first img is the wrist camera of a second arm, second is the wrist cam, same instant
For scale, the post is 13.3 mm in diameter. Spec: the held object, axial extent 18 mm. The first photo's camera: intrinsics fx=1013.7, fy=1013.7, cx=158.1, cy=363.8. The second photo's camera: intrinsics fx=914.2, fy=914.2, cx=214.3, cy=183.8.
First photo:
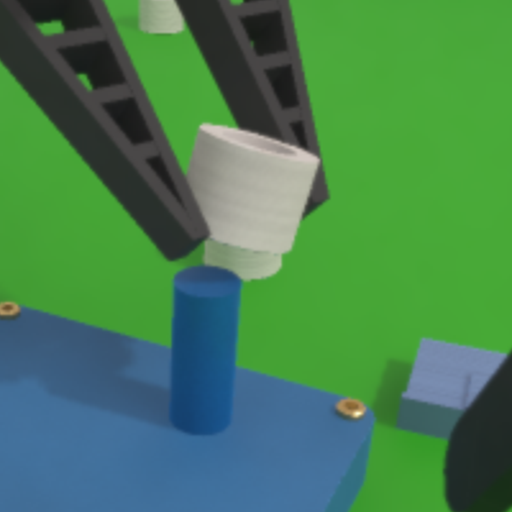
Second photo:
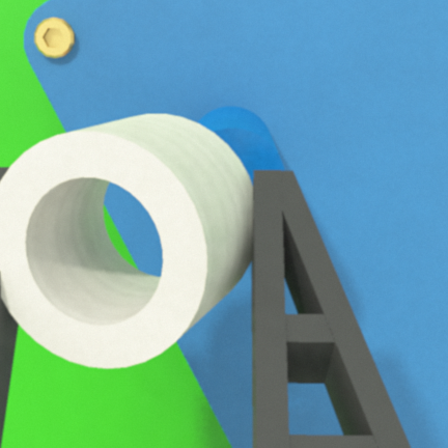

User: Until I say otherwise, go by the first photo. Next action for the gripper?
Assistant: Swing the held object's tail end 13° to the left and 12° toward the viewer, pivoting on its leading end. Shift the held object 4.3 mm to the left and 7.4 mm toward the viewer. Then slide it straight on.
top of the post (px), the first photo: (207, 281)
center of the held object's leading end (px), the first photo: (232, 232)
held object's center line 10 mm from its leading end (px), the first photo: (247, 183)
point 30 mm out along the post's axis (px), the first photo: (215, 131)
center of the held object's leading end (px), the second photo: (161, 215)
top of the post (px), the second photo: (231, 181)
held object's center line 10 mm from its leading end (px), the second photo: (126, 234)
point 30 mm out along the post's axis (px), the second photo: (233, 236)
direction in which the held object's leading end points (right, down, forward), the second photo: [0.32, -0.17, 0.93]
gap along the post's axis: 7.0 mm
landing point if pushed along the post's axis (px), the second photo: (165, 204)
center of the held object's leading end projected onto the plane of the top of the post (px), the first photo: (230, 264)
